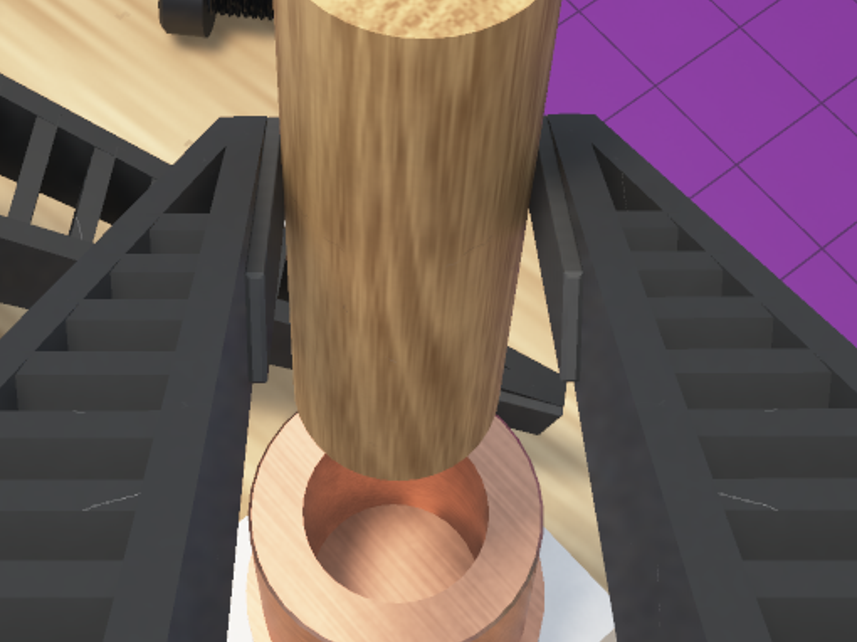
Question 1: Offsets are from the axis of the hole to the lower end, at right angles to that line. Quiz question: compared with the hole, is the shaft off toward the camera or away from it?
Away from it
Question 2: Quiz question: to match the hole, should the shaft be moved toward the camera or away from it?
Toward it
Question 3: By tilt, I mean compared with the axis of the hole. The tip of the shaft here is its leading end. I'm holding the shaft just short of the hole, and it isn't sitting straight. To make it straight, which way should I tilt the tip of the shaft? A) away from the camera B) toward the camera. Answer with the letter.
A
